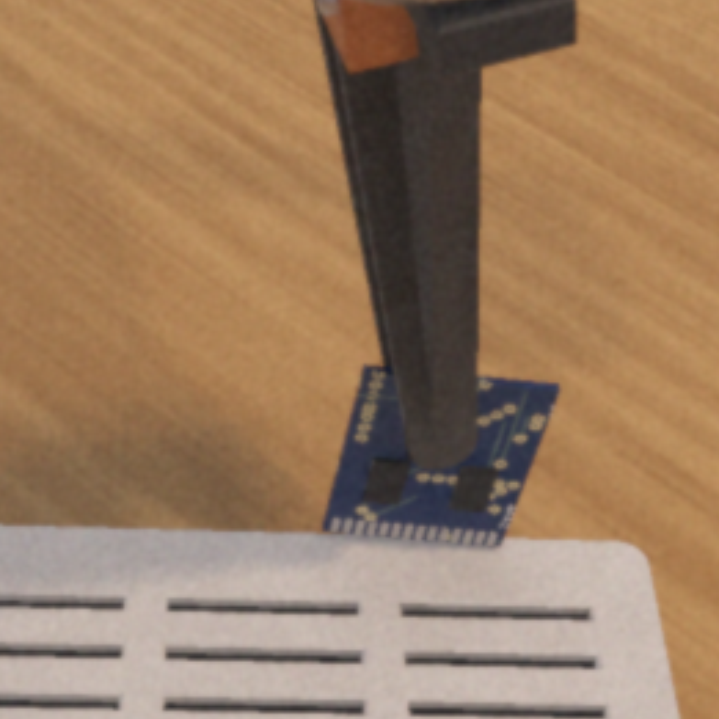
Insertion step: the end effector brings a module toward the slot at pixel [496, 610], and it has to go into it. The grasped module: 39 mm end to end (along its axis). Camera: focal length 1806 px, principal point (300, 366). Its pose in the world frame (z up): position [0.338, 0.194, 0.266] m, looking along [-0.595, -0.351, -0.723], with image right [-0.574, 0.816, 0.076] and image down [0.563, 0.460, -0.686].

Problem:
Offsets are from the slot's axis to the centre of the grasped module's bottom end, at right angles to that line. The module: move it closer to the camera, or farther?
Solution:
Closer
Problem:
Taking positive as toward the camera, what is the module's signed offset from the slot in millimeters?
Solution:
-9.1 mm
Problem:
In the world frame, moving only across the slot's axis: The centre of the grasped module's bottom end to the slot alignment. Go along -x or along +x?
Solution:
+x
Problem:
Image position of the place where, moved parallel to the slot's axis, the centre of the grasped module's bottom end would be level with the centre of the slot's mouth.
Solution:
(410, 544)
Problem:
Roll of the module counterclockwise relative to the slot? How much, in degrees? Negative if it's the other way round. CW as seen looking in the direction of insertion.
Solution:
-1
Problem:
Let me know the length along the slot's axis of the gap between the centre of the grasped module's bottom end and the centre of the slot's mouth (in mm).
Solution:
2.1 mm
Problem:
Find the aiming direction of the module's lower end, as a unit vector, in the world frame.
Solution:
[0.03, -0.07, -1.00]
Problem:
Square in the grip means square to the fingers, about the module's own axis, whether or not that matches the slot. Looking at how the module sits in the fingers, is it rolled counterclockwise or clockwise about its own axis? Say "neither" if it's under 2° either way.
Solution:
clockwise
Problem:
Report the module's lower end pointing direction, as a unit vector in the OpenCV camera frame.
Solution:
[-0.15, 0.67, 0.73]
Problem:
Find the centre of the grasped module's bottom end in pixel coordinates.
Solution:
(411, 536)
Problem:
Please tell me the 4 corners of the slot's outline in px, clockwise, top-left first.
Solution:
(400, 601), (589, 605), (591, 618), (401, 614)
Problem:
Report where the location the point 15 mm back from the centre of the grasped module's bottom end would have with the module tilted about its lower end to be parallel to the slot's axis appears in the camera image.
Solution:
(423, 477)
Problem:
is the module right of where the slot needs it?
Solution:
no
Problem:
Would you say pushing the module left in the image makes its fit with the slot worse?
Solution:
Yes
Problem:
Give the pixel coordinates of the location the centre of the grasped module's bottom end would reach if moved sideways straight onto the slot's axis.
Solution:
(498, 602)
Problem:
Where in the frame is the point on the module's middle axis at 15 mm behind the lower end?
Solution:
(429, 479)
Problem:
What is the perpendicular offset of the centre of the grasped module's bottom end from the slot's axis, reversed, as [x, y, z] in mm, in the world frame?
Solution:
[2.6, 18.2, 0.0]
